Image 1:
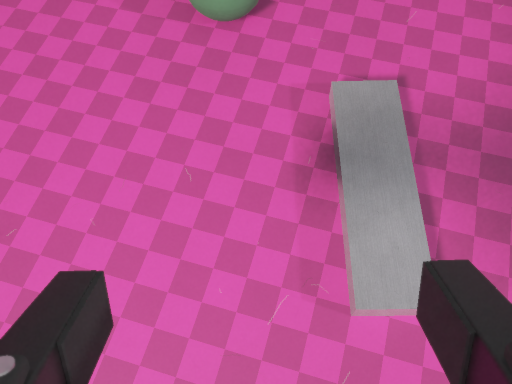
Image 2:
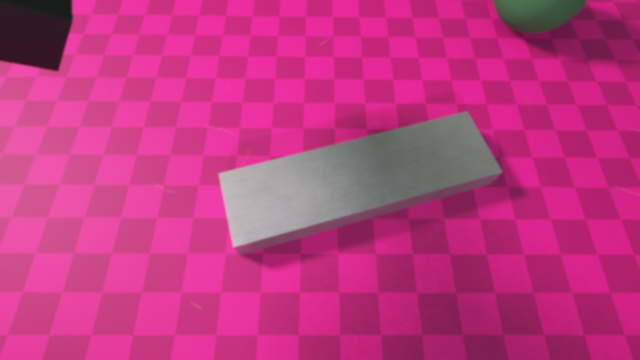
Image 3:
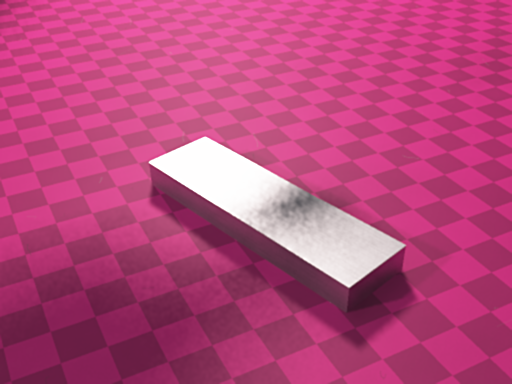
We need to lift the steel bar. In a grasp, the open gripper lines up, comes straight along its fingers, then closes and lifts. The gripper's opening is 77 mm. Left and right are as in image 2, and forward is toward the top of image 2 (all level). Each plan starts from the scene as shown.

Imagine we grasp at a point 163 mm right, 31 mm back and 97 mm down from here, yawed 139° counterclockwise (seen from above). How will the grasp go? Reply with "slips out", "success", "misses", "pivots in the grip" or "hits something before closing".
hits something before closing

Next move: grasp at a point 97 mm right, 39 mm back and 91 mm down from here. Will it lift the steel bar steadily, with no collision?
Yes.

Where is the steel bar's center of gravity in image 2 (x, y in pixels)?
(359, 179)

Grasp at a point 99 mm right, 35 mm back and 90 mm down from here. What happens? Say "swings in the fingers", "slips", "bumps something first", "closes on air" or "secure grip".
secure grip

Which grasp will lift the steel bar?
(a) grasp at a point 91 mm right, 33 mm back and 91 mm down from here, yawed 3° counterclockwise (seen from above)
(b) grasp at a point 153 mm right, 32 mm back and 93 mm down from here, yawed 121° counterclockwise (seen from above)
(a)

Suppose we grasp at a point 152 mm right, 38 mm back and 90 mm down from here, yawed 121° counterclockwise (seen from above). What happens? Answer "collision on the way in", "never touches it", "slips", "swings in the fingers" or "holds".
slips
